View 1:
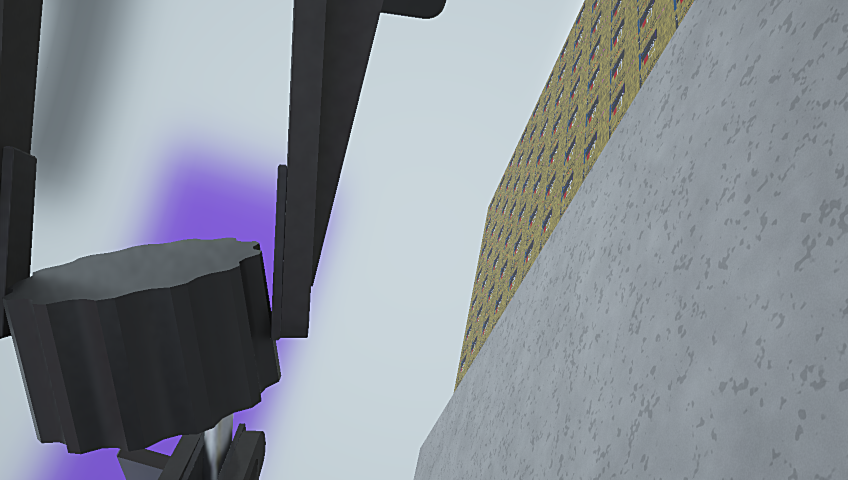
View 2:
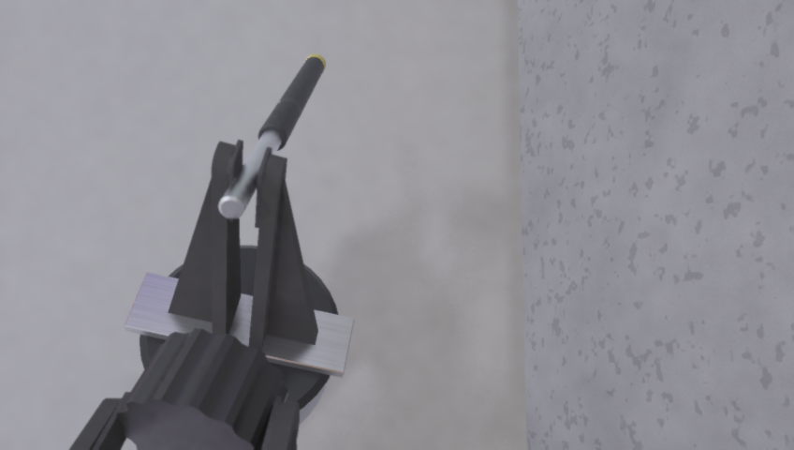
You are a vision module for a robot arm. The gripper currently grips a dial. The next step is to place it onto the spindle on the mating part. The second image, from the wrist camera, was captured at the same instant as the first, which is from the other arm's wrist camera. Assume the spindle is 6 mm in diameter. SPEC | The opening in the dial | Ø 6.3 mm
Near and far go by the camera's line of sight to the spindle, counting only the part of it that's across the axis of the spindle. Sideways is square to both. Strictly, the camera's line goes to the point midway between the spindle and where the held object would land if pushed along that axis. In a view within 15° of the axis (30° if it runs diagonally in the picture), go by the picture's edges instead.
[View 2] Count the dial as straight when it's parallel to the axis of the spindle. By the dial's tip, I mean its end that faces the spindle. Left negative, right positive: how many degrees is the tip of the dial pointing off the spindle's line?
4°
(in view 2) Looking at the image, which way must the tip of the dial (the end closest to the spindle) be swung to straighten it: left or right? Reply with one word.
left
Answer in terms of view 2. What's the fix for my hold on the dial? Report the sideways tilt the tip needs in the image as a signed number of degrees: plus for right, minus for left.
-4°
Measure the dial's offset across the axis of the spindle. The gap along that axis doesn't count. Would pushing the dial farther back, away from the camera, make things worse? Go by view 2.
Yes
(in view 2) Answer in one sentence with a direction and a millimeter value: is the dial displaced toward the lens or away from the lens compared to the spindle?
It is displaced 42.6 mm away from the lens.
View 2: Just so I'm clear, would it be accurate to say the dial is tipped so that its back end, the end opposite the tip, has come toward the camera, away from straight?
No
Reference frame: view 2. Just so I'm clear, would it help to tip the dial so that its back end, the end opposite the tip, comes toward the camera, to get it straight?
Yes
